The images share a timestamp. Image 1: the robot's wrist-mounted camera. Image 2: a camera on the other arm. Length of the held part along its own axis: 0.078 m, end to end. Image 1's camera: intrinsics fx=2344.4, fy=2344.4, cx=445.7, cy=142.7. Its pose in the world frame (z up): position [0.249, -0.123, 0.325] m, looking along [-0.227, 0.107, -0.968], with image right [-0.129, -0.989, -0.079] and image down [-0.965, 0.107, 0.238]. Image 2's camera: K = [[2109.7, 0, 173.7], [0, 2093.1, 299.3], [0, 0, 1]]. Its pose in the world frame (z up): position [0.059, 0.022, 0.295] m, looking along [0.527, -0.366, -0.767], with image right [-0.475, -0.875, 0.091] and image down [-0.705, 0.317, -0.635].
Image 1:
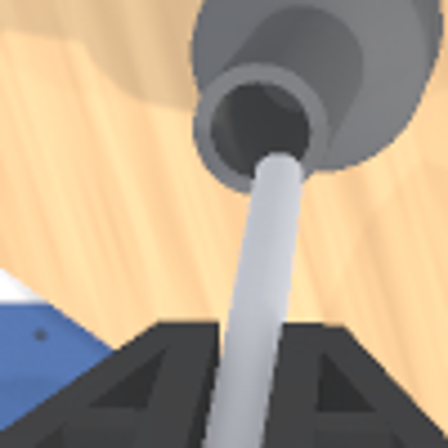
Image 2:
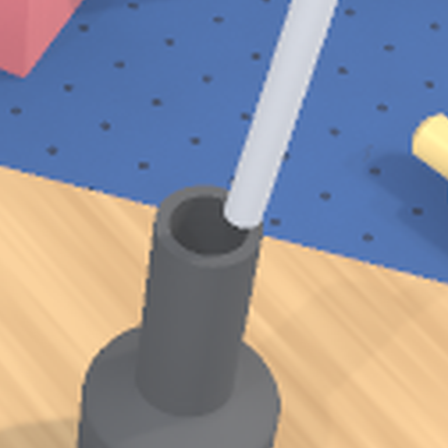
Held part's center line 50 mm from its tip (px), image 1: [251, 358]
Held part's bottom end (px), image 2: [242, 213]
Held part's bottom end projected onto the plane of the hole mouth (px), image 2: [238, 240]
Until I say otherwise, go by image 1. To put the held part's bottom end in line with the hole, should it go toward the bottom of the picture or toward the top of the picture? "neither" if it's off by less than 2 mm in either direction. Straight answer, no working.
Up
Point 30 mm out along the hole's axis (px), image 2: [236, 50]
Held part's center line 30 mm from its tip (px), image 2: [303, 34]
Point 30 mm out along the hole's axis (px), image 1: [206, 211]
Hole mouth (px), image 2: [208, 225]
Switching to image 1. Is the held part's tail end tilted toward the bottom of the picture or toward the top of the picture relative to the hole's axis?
Down
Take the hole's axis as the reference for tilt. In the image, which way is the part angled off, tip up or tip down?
Tip up
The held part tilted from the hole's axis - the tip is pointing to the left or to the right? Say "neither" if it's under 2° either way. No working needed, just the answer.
Left
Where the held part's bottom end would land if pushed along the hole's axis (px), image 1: [286, 164]
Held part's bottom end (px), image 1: [279, 176]
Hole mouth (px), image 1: [260, 130]
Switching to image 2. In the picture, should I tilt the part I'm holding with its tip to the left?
No
